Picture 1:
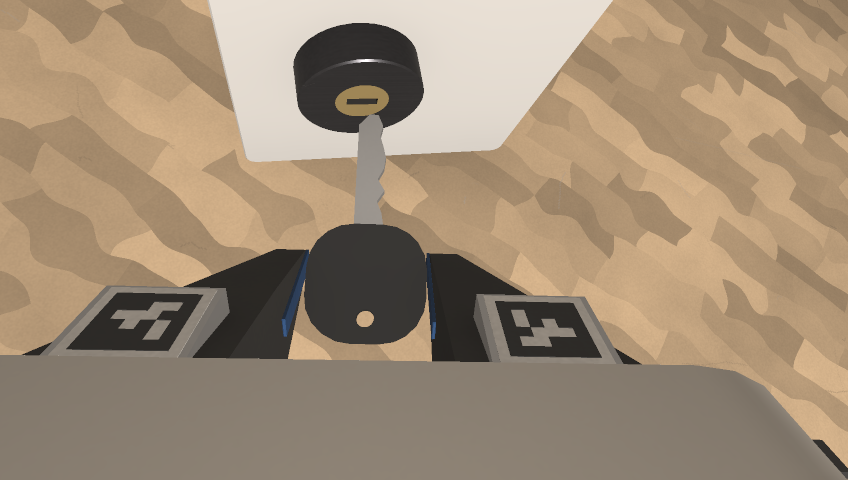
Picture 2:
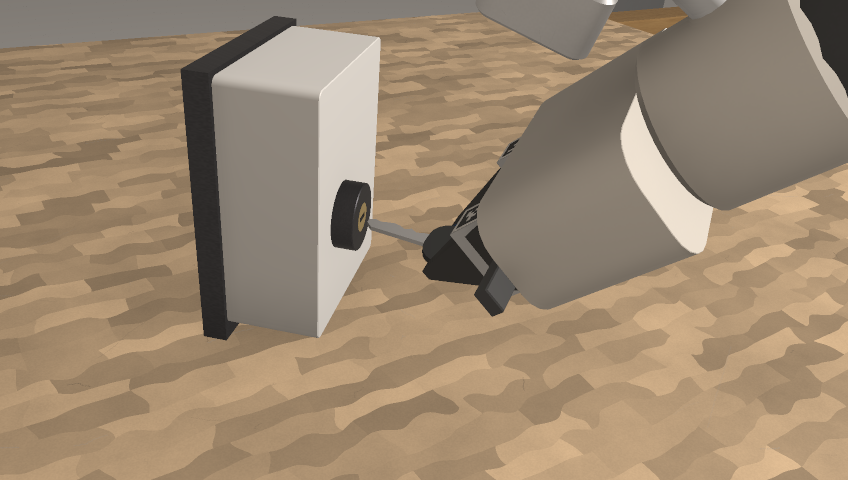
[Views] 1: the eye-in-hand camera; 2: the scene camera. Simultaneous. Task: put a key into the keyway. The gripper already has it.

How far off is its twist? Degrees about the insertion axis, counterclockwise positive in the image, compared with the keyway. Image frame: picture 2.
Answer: +9
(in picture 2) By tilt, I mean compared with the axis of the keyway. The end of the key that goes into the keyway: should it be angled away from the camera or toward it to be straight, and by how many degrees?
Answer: Toward the camera, 8°
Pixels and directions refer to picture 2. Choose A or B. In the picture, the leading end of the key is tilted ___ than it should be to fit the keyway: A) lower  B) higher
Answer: B
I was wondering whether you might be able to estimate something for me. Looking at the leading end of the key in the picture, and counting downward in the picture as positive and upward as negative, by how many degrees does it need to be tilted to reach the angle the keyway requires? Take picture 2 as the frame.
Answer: +7°
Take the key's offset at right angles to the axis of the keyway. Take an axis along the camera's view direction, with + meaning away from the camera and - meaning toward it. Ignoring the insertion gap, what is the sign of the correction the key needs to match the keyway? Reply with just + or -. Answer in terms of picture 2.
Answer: -
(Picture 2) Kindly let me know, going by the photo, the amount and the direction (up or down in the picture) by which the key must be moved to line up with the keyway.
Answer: Up, 1.8 mm
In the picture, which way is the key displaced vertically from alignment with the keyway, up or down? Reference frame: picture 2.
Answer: Down
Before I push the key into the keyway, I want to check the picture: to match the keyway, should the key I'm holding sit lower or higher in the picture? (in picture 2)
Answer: higher
